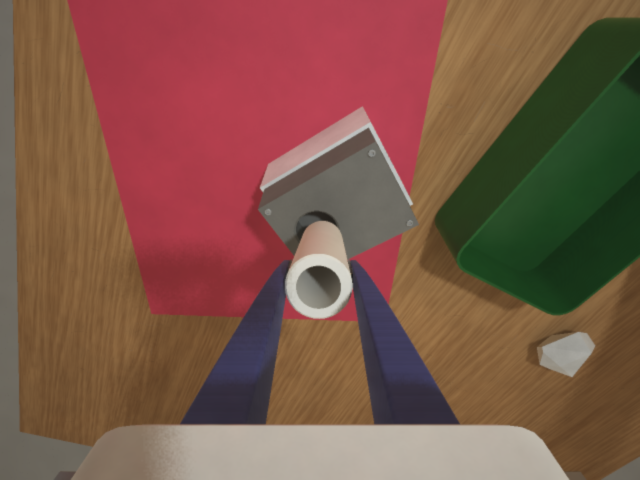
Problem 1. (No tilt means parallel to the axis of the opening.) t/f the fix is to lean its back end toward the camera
false
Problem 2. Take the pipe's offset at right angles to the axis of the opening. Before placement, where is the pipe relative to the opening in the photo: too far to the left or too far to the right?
It's too far to the right.
